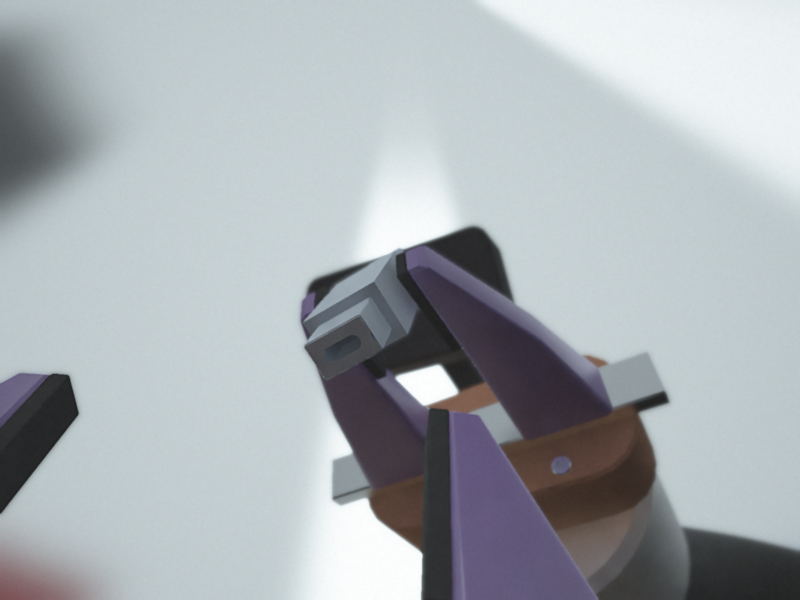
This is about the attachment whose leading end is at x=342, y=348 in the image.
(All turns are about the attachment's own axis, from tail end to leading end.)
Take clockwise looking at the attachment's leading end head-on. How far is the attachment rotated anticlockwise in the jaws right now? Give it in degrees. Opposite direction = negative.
6
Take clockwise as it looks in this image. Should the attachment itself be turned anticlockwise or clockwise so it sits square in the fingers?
clockwise
